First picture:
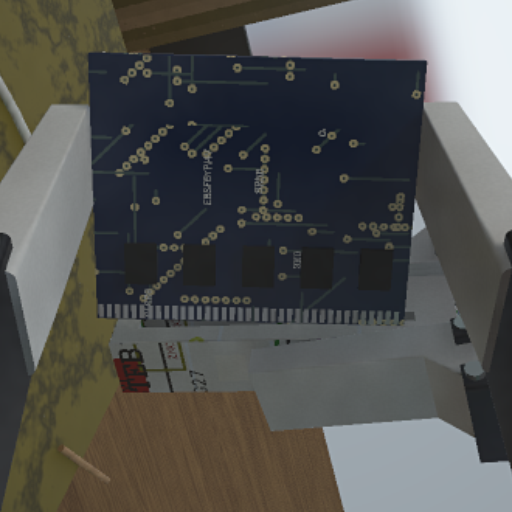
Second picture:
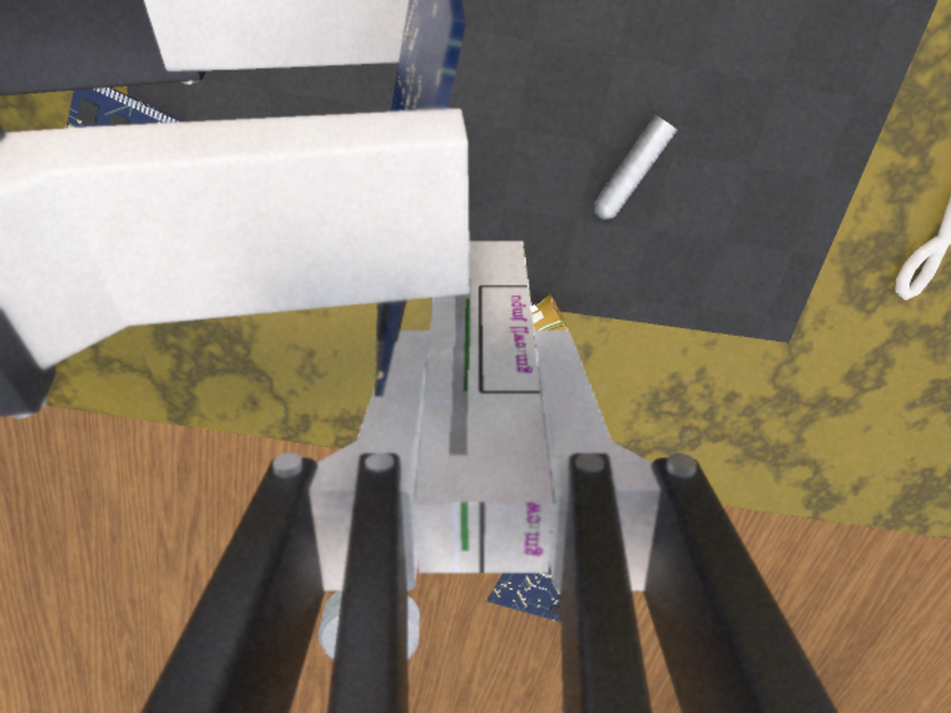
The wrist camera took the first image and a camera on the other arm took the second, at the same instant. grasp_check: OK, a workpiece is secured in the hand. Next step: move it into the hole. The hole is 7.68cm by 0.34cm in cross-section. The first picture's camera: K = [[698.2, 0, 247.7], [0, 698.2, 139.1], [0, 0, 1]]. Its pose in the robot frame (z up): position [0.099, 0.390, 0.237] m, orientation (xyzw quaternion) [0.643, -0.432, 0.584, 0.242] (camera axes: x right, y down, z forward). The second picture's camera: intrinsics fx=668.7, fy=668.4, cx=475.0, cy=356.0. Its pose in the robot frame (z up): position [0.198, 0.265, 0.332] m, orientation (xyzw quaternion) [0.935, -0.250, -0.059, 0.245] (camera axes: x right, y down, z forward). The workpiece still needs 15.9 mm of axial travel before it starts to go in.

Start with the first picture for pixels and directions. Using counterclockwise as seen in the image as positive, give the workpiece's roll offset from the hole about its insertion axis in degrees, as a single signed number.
6
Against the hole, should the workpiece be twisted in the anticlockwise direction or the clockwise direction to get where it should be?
clockwise
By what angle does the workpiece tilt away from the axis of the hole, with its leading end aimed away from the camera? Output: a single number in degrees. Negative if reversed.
-12
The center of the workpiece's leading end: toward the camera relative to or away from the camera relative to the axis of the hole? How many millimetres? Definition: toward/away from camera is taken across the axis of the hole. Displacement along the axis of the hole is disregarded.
16.5 mm toward
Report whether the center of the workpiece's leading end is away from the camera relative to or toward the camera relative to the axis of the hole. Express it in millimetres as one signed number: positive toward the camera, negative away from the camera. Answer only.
16.5
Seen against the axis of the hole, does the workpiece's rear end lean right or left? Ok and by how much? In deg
10° right
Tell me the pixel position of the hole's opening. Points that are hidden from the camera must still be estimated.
(273, 320)
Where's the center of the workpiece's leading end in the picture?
(250, 320)
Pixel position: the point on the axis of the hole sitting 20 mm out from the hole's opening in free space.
(265, 262)
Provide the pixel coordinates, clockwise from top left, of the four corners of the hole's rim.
(141, 319), (414, 311), (415, 320), (138, 327)
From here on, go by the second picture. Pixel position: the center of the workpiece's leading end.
(381, 267)
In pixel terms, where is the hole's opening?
(461, 334)
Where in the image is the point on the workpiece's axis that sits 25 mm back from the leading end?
(399, 165)
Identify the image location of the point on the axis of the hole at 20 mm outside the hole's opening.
(460, 256)
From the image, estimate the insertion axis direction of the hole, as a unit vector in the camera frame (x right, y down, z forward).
[0.00, 0.80, 0.60]
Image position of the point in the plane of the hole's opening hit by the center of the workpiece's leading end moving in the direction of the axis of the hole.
(387, 327)
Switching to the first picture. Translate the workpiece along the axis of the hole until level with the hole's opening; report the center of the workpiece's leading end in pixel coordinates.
(258, 367)
